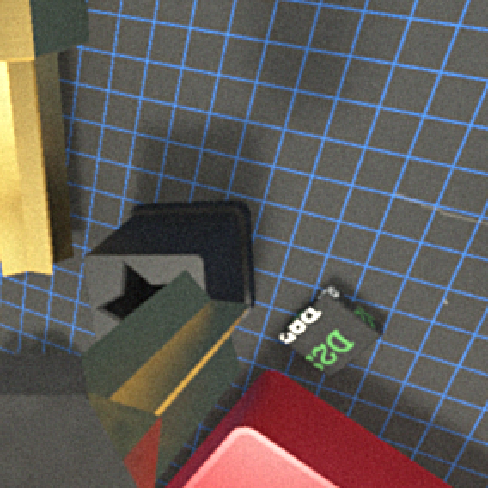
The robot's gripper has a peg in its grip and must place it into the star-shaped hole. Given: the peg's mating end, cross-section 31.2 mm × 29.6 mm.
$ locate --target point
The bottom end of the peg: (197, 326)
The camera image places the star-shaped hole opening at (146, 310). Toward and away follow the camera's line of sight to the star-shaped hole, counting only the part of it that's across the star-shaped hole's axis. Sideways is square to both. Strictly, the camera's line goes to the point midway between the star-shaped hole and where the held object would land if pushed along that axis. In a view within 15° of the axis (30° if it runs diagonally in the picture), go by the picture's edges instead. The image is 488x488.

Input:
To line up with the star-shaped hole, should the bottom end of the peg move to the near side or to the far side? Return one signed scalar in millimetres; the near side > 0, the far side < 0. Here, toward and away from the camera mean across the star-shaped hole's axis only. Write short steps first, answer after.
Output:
Tip at (197, 326), star-shaped hole at (146, 310)
Gap along the axis ≈ 30.0 mm
Pushed straight in, it lands at (227, 283)
Its miss has a component of 70.2 px to the near side
Scale that way ≈ 2.77 px/mm
Offset = 70.2 / 2.77 = 25.3 mm
=> -25.3
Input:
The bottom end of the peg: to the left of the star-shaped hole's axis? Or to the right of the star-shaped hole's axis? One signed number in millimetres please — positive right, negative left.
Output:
14.8
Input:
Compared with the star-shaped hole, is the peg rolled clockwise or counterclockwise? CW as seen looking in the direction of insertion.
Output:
clockwise
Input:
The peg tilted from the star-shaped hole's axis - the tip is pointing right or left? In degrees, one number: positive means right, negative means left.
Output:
5
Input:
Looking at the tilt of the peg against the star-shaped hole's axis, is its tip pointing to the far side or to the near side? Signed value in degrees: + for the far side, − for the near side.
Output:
1
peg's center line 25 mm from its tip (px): (161, 362)
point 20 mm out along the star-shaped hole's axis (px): (123, 337)
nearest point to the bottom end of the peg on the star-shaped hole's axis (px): (110, 352)
